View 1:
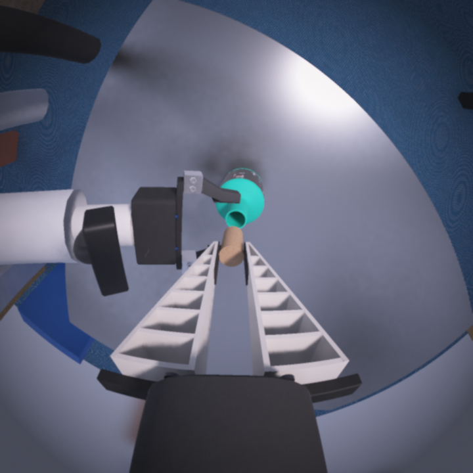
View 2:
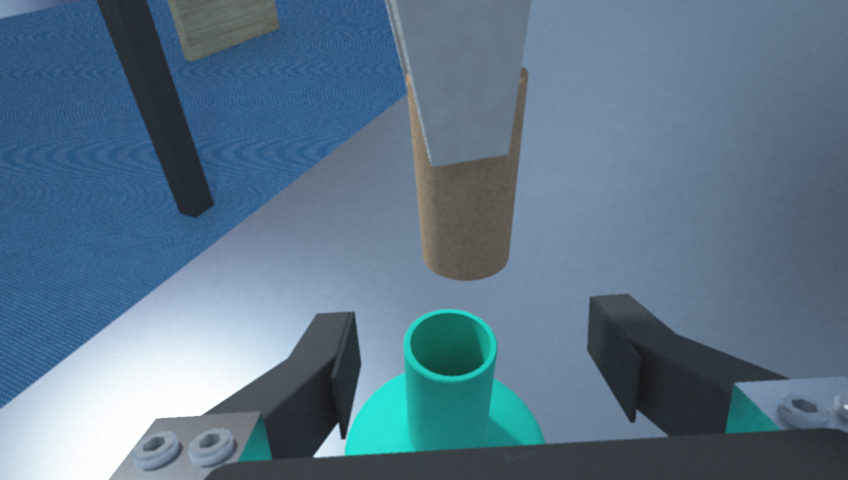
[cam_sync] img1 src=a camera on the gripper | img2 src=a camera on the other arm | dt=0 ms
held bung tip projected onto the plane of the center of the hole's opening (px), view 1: [235, 221]
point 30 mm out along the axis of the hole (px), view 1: [233, 233]
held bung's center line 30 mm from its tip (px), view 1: [231, 251]
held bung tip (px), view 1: [233, 234]
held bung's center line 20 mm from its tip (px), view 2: [466, 168]
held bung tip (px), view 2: [465, 253]
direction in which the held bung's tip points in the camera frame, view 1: [0.03, -0.48, 0.88]
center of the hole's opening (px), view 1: [236, 219]

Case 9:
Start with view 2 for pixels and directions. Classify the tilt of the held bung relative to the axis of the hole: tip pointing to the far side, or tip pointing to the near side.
near side

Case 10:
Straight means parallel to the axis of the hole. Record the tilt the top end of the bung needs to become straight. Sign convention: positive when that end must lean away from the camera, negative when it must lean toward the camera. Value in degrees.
-2.8°
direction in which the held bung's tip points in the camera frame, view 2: [0.05, 0.82, 0.57]
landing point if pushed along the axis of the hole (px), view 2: [460, 341]

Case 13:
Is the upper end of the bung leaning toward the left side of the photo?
Yes

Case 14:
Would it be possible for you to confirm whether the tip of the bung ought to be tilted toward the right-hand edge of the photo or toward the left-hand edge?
It ought to be tilted toward the left-hand edge.
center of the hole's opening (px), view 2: [450, 342]
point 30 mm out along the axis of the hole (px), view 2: [454, 249]

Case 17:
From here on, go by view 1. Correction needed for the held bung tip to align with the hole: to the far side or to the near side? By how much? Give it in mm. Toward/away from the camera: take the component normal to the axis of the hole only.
near side, 2.4 mm

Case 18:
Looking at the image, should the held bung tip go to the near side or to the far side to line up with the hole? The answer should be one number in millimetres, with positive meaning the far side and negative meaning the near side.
-2.4
